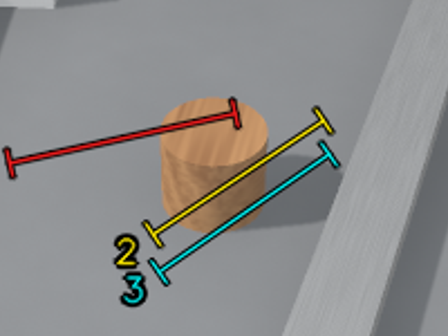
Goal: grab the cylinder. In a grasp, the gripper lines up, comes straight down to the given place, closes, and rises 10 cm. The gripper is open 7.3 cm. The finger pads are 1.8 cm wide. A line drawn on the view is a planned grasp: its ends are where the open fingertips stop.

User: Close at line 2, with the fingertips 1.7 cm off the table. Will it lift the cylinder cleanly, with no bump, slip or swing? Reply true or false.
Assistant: true
